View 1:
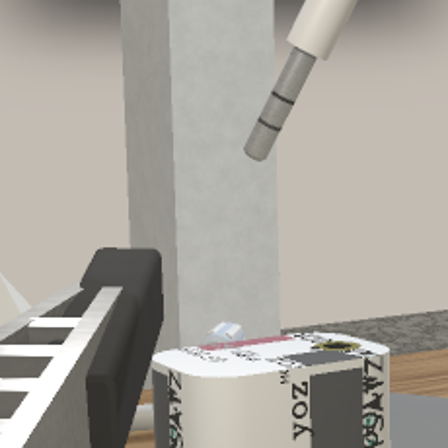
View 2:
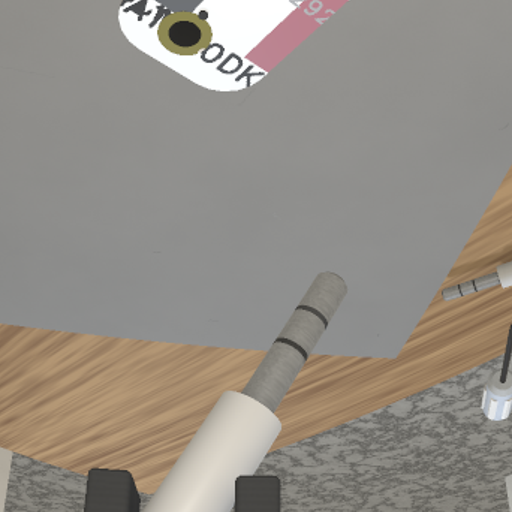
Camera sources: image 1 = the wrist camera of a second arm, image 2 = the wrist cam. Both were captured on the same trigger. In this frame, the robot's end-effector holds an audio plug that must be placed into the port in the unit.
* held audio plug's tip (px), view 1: (253, 157)
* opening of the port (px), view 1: (337, 346)
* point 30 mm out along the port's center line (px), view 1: (335, 216)
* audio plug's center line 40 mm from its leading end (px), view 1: (325, 12)
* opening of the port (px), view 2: (184, 33)
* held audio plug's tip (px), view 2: (334, 280)
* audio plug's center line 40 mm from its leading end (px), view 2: (219, 461)
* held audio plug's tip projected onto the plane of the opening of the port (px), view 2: (321, 119)
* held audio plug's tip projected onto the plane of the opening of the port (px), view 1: (257, 323)
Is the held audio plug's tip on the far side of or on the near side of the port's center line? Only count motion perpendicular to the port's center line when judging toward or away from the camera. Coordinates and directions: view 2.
far side
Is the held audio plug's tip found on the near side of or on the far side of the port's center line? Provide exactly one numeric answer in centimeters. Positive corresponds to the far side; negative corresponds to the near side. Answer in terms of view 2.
2.29
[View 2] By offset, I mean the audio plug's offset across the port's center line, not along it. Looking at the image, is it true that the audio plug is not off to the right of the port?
No
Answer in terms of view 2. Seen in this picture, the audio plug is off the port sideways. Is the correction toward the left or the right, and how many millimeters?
Toward the left, 28.9 mm
